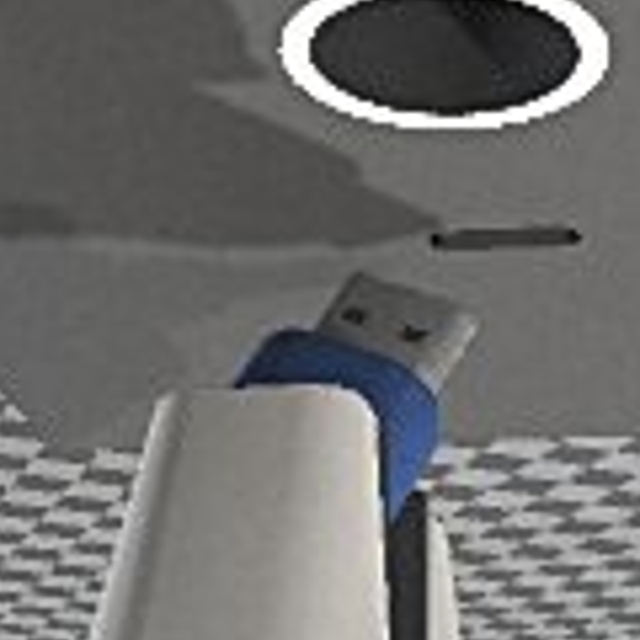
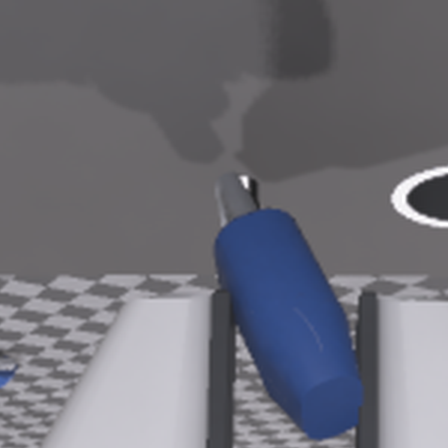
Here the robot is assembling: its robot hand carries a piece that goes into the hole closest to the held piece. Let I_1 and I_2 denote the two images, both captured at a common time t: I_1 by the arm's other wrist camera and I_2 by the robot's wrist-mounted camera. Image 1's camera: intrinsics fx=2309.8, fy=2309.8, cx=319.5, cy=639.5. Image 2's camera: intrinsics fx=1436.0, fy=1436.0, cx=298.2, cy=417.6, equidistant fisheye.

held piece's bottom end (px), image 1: (413, 300)
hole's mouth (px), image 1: (503, 238)
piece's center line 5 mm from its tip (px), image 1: (371, 361)
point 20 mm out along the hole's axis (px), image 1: (494, 582)
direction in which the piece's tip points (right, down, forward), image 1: [0.48, -0.75, 0.45]
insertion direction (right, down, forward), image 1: [0.04, -0.97, 0.23]
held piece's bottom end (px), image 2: (231, 203)
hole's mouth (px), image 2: (243, 195)
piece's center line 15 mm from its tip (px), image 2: (287, 316)
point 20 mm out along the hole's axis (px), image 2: (240, 396)
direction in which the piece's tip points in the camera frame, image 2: [-0.35, -0.73, 0.58]
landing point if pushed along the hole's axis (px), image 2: (231, 172)
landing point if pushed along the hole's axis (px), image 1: (414, 249)

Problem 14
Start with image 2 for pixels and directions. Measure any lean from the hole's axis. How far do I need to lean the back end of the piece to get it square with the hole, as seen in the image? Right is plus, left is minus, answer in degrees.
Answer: -20°

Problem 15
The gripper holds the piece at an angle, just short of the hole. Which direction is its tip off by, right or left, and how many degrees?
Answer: Left, 20 degrees

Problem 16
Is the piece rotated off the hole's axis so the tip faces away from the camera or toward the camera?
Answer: away

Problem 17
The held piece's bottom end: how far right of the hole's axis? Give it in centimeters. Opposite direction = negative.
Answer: -0.12

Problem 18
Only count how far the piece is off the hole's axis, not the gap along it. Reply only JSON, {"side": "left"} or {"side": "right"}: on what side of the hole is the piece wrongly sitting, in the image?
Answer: {"side": "left"}

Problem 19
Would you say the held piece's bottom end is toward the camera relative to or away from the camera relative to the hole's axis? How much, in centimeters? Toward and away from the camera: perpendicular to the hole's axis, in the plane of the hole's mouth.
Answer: 0.52 cm toward

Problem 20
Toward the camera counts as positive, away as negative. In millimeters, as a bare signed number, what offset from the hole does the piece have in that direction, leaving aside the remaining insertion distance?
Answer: 5.2

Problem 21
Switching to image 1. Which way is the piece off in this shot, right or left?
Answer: It's off to the left.

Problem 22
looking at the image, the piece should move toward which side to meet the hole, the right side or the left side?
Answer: the right side

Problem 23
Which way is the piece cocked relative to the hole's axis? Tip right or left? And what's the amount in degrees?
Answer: 25° right
